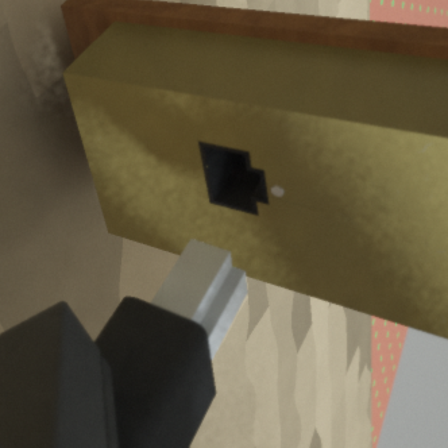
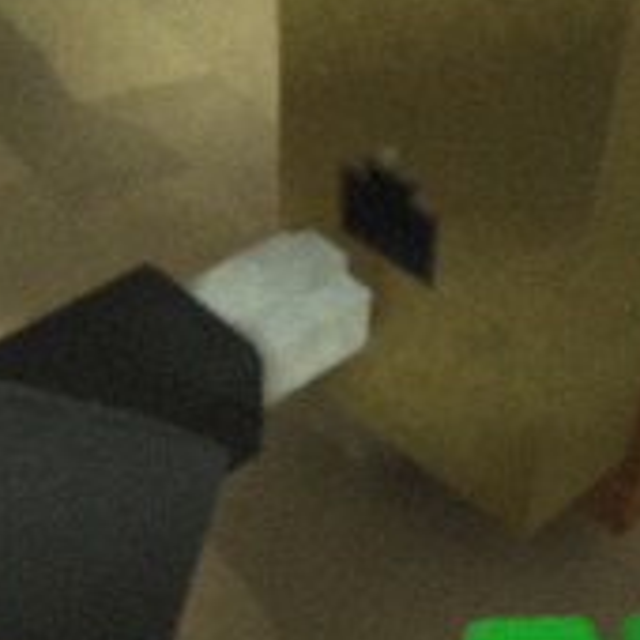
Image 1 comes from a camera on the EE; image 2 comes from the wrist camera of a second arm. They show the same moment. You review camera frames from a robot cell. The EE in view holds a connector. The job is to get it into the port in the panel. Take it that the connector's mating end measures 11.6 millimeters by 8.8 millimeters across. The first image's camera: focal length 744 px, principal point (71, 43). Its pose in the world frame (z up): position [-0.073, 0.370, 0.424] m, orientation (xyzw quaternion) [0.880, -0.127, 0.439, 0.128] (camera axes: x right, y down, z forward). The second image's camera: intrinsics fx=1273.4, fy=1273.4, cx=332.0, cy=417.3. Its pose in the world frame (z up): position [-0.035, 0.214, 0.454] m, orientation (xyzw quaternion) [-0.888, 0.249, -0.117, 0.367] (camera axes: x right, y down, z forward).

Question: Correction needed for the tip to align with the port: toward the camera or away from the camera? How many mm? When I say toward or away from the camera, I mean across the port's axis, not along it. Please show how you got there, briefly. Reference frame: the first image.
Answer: The first image: tip at (214, 269), port at (228, 178)
The second image: tip at (326, 286), port at (386, 224)
Let g be the gap along the axis, d the offset away from the first image's camera, and s the offset to the right in the first image
s ≈ 5.5 mm
In the first image it looks 13.3 mm out along the axis: 0.76 g + 0.65 d - 0.02 s = 13.3
In the second image it looks 2.3 mm across the axis (down is positive): 0.97 d - 0.25 s = 2.3
Solving: g = 14.4 mm, d = 3.8 mm
=> toward, 3.8 mm

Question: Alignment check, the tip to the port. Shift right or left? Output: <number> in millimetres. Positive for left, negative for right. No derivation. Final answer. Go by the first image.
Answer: +5.5
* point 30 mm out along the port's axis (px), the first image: (143, 312)
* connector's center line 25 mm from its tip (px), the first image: (137, 400)
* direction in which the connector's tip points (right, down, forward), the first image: [0.55, -0.52, 0.65]
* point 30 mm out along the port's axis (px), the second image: (161, 353)
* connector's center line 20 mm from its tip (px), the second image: (161, 383)
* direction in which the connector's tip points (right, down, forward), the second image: [0.72, -0.48, 0.51]
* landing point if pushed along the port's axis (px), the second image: (430, 225)
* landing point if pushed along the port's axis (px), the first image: (249, 208)

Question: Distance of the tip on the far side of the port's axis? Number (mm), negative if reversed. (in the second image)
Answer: -6.3

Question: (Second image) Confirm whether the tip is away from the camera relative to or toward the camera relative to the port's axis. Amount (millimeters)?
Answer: toward, 6.3 mm

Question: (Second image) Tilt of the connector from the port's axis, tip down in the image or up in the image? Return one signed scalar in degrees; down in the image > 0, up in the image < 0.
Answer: 0
